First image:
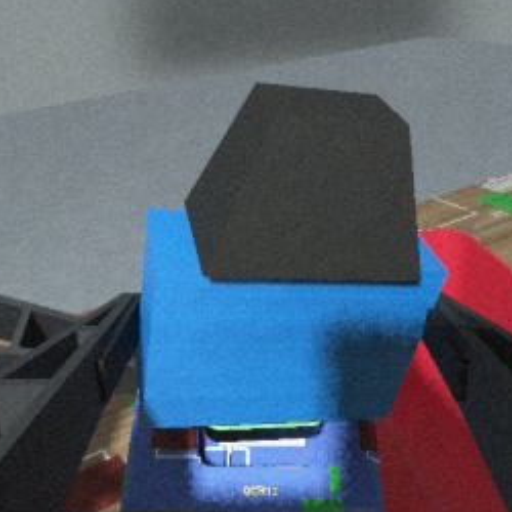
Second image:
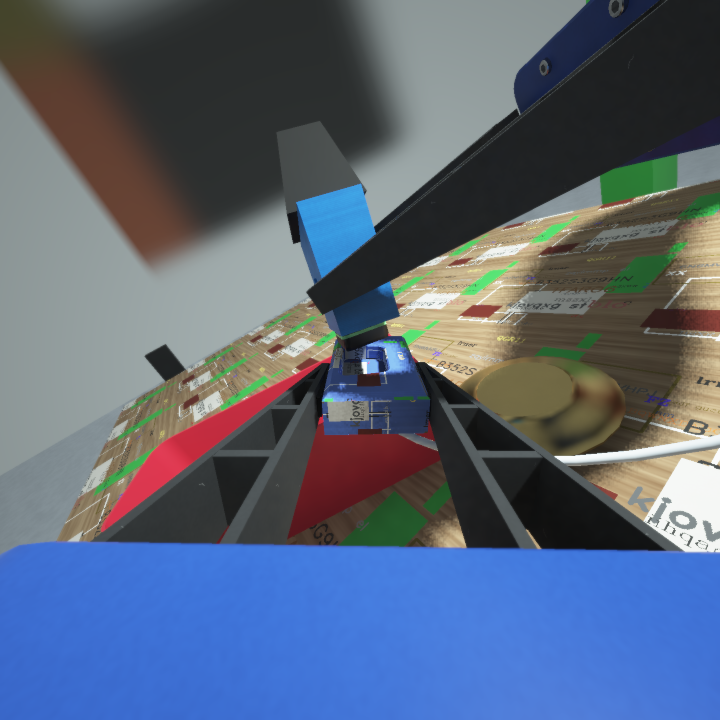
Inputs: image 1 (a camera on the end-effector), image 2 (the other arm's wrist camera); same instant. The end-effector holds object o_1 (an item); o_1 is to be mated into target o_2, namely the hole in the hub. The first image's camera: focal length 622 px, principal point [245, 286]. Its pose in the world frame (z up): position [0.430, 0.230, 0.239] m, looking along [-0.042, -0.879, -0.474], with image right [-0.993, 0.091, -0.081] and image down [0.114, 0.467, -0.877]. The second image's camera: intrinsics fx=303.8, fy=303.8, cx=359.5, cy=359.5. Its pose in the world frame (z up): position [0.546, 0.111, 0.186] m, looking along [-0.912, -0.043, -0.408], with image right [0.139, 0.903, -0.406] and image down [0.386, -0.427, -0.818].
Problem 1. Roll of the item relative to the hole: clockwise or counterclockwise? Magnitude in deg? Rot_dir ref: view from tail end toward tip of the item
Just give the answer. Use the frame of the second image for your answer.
counterclockwise, 12 deg
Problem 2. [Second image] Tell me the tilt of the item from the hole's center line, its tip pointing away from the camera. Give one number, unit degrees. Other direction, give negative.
-11
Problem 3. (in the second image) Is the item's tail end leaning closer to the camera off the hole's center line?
no
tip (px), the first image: [255, 412]
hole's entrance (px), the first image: [256, 428]
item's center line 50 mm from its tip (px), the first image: [298, 238]
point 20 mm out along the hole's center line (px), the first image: [254, 389]
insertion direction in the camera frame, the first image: [0.04, 0.63, 0.78]
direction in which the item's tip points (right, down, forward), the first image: [-0.16, 0.81, 0.56]
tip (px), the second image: [362, 340]
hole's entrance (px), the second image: [363, 357]
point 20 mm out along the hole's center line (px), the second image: [363, 312]
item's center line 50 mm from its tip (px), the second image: [323, 220]
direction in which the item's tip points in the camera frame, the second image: [0.31, 0.93, 0.19]
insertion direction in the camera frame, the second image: [0.02, 0.92, 0.39]
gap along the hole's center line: 8 mm
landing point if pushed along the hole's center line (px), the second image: [363, 357]
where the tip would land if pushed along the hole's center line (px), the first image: [256, 427]
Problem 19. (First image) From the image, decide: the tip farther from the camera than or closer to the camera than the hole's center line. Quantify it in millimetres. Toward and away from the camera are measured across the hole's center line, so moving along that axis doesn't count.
0 mm
